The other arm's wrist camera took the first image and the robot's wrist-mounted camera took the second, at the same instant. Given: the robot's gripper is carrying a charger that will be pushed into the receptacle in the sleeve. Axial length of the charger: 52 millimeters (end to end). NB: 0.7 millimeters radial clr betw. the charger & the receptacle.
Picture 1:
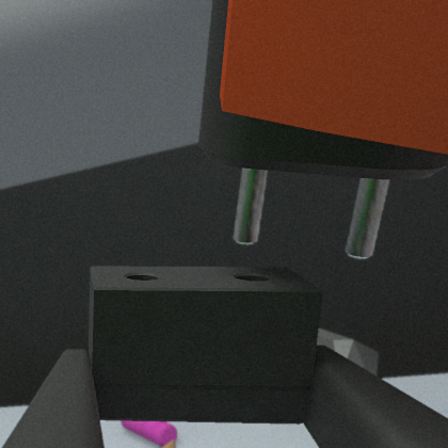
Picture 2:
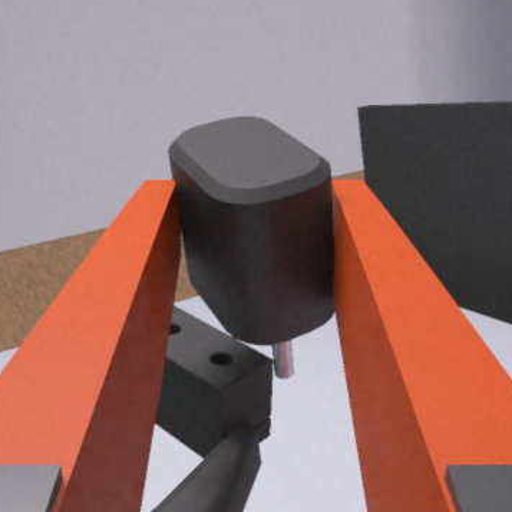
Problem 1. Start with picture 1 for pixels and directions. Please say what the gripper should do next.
Swing the charger's rear end 3° left and 9° to the far side, pivoting on its leading end. Twist it 21° counterclockwise, as seen from its rear end. Move the charger 16.8 mm left and 9.9 mm to the near side. Then slide it straight in.
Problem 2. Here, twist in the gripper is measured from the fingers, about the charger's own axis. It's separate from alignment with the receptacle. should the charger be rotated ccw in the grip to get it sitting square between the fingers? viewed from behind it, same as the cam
no
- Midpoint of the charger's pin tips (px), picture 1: x=300, y=248
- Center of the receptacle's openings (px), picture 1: x=197, y=276
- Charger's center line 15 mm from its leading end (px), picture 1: x=314, y=164
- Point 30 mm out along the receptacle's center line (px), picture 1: x=209, y=96
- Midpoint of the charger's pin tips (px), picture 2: x=265, y=350
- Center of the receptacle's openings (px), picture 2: x=195, y=342
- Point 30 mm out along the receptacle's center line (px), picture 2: x=194, y=231
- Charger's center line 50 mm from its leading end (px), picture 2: x=245, y=156
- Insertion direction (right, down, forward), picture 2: [-0.03, 0.92, 0.39]
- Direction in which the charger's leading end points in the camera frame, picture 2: [0.09, 0.86, 0.50]
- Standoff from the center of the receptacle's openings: 4.2 mm
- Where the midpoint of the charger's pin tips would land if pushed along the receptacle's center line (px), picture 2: x=264, y=365
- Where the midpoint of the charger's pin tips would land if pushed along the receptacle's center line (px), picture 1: x=297, y=271
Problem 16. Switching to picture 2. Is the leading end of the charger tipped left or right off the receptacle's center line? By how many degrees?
Right, 7°
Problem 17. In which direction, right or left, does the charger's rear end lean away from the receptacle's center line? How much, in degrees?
Left, 7°
